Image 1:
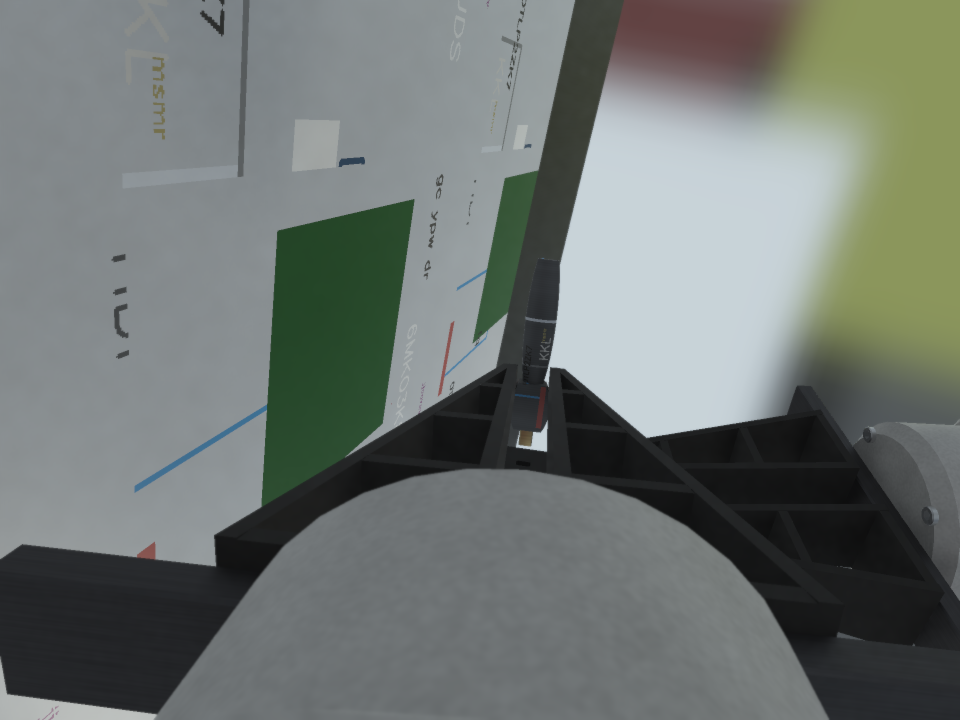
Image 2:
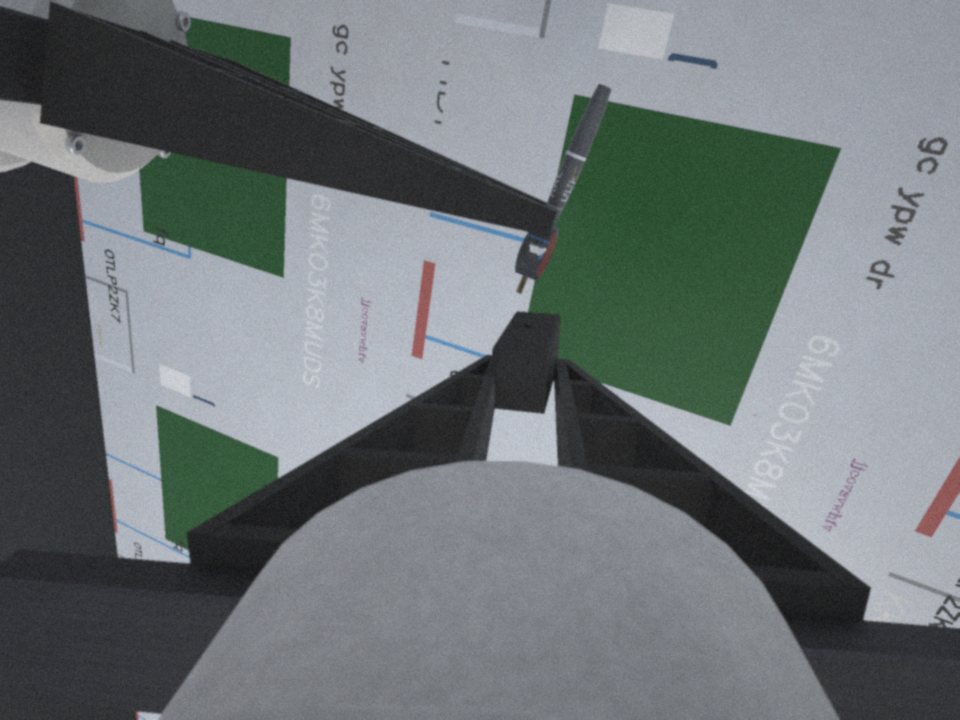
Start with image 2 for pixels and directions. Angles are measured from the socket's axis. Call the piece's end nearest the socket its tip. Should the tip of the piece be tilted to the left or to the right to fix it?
The tip should be tilted to the right.

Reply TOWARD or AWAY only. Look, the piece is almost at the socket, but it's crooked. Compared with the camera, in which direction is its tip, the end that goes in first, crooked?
AWAY

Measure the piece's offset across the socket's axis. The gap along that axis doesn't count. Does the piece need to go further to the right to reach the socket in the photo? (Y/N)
Y

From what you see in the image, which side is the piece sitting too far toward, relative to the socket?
The left
